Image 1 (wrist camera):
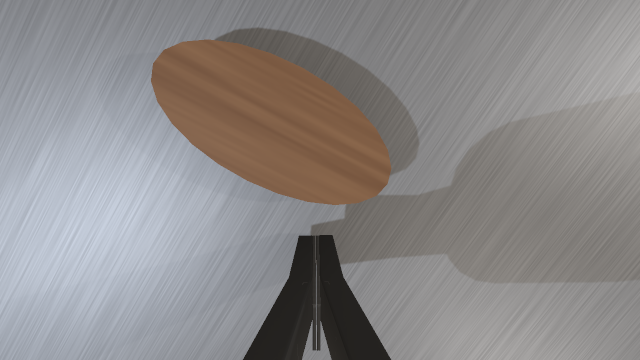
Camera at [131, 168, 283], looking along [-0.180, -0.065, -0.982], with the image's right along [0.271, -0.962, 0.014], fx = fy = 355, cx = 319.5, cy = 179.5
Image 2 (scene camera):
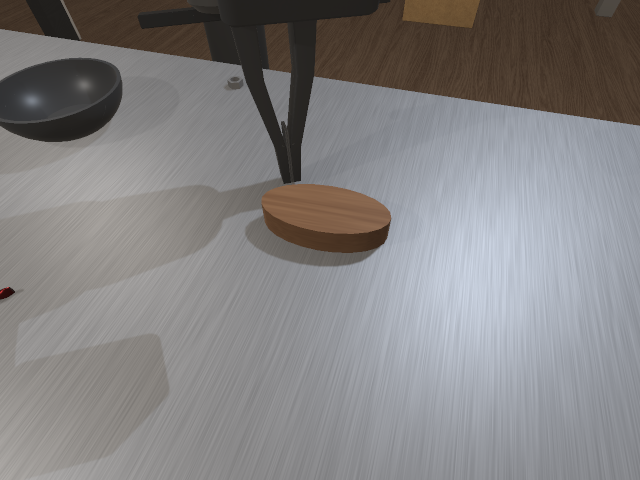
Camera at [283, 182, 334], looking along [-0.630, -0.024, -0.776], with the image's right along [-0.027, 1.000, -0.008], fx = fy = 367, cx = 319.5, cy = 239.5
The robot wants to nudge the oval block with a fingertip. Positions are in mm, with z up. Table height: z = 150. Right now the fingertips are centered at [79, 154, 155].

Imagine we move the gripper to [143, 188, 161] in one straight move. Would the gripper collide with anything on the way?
Yes

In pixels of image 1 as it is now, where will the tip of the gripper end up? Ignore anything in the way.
[267, 56]

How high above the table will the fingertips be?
11 mm
